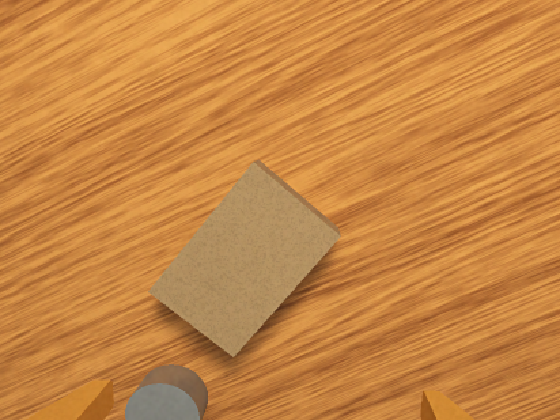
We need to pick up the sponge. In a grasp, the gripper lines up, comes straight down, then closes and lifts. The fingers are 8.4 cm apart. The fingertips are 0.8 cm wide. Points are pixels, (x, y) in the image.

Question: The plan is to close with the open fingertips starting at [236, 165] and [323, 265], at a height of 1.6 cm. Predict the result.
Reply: It's held firmly, and lifts cleanly.
